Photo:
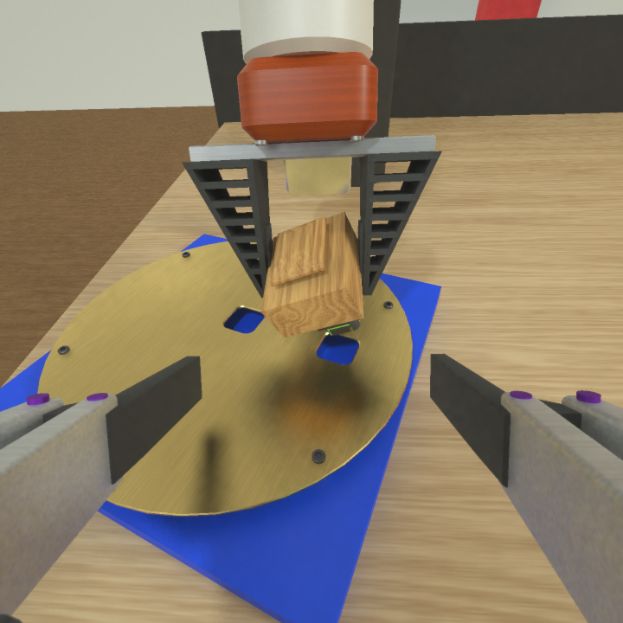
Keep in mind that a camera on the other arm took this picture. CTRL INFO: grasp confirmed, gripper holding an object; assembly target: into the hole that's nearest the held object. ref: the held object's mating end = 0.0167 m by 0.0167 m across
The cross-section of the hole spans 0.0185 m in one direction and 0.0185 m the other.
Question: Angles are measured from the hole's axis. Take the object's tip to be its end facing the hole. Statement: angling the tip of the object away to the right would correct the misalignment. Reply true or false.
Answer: false
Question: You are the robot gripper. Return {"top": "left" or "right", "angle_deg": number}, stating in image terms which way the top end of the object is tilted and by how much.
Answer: {"top": "left", "angle_deg": 22.9}
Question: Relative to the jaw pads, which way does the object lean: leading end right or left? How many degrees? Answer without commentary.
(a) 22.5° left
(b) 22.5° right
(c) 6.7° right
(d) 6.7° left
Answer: b
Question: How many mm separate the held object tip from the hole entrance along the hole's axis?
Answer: 11.6 mm
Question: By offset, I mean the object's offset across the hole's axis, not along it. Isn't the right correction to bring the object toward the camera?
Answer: Yes
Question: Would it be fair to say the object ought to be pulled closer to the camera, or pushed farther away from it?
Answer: pulled
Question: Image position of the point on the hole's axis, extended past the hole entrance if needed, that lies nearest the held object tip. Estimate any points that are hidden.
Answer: [338, 330]
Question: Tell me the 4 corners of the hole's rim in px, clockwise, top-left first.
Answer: [327, 330], [361, 340], [348, 366], [313, 354]
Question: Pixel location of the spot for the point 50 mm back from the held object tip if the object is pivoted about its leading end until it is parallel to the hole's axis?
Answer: [347, 229]
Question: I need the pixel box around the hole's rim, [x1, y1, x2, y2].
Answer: [313, 330, 361, 366]
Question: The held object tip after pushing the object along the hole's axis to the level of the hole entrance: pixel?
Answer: [343, 336]
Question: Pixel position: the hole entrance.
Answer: [337, 347]
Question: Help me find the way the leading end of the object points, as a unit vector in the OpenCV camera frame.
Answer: [0.43, 0.59, 0.69]
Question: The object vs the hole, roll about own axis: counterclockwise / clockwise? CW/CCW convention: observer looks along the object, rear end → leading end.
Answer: Counterclockwise
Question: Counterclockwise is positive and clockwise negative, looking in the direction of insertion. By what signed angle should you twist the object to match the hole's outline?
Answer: -19.7°
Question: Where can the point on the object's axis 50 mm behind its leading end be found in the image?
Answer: [298, 249]
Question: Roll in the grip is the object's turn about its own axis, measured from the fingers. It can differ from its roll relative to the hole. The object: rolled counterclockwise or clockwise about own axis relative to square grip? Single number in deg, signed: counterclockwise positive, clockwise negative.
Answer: -1.8
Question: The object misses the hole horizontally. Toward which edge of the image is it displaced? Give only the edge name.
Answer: right
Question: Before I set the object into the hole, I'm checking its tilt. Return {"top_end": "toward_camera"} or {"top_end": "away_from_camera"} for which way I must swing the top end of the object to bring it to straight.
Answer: {"top_end": "away_from_camera"}
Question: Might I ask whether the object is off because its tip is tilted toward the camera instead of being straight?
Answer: No
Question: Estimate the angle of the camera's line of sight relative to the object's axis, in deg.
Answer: 42.7°
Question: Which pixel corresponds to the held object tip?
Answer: [344, 320]
